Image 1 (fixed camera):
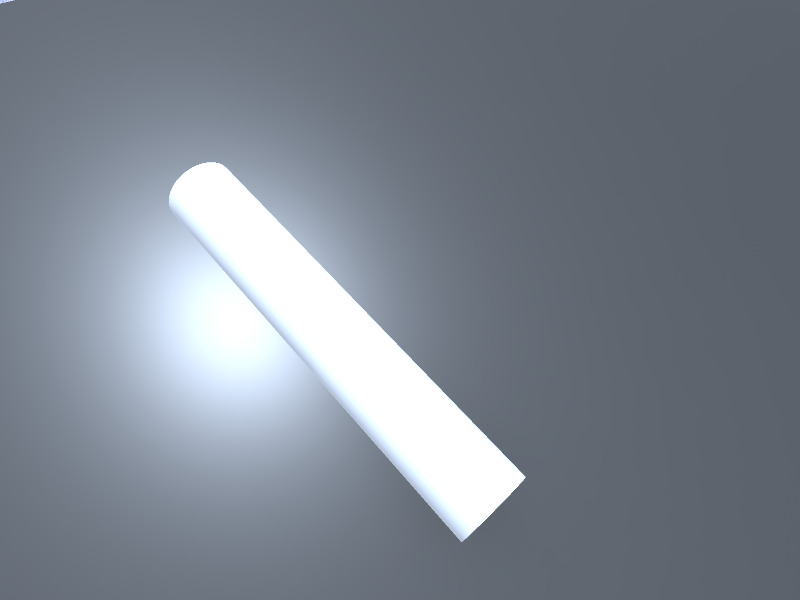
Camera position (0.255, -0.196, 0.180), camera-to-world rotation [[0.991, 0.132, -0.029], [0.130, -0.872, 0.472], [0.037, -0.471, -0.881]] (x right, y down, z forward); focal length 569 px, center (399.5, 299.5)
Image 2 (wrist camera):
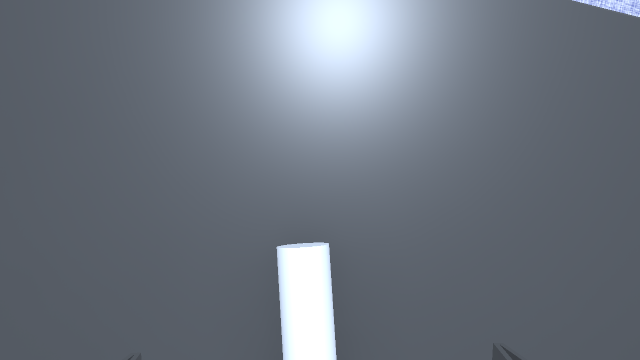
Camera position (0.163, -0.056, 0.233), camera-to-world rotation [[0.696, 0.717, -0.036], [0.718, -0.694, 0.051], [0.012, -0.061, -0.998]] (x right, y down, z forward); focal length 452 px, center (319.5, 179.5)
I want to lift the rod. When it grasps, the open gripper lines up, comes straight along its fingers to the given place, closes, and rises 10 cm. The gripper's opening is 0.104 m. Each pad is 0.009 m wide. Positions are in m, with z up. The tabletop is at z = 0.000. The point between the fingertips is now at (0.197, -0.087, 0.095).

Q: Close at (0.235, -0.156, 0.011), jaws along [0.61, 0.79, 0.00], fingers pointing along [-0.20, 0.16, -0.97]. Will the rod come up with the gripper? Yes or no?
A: Yes
